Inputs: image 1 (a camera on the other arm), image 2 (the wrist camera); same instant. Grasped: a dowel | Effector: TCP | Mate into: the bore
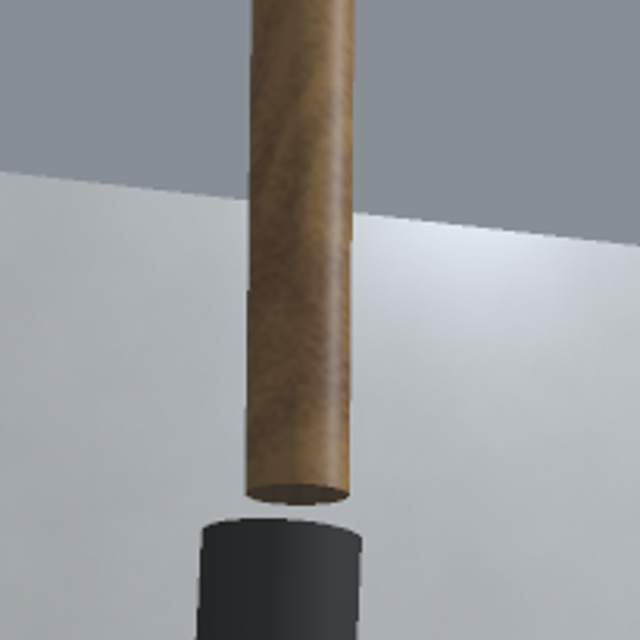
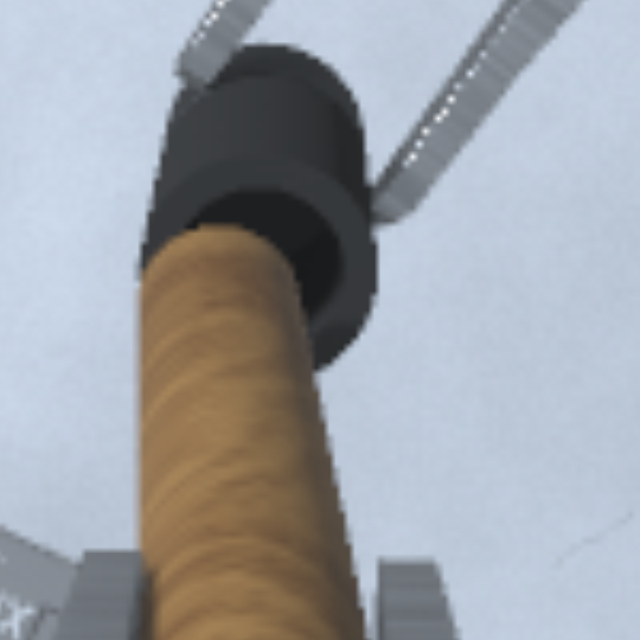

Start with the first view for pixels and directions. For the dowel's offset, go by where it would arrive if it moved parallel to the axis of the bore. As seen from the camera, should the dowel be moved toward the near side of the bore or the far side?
near
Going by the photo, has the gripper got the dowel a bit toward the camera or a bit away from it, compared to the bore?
A bit away from the camera, 2 mm.
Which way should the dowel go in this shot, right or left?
It should go left.
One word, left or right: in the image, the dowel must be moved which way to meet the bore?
left
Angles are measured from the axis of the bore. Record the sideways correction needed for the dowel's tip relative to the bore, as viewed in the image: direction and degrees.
Left, 2°
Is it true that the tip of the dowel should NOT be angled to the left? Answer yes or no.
no
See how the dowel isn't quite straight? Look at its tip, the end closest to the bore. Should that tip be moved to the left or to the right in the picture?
Left
